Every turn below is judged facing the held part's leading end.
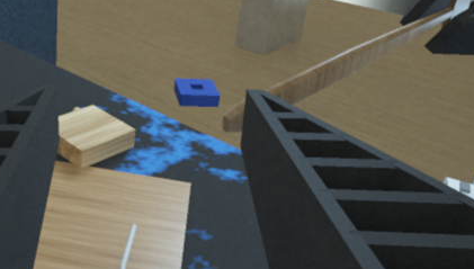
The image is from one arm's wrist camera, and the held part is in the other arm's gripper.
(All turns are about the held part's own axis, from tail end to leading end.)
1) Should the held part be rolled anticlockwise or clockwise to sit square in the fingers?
Clockwise
